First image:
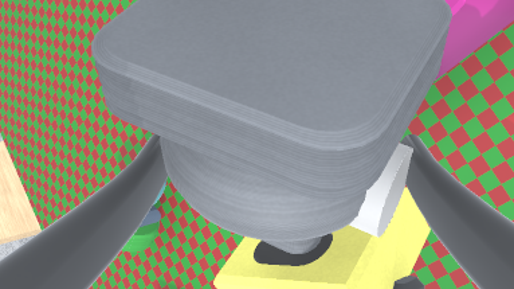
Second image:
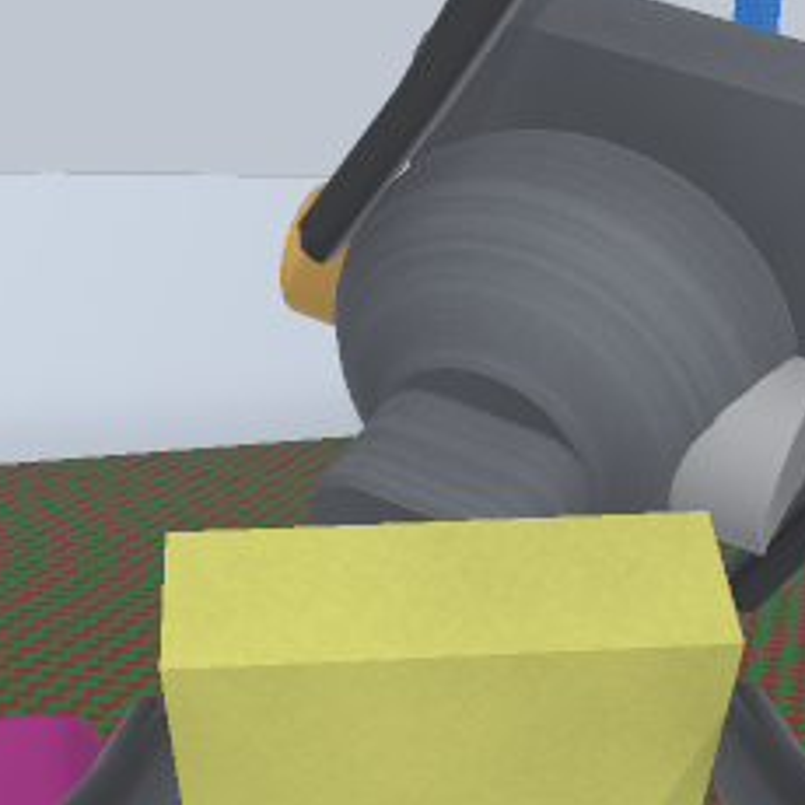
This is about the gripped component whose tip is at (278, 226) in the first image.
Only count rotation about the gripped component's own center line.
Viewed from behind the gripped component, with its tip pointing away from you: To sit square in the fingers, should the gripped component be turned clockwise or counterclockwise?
Counterclockwise

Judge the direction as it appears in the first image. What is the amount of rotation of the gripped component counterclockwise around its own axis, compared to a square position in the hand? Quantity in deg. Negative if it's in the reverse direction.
-28.2
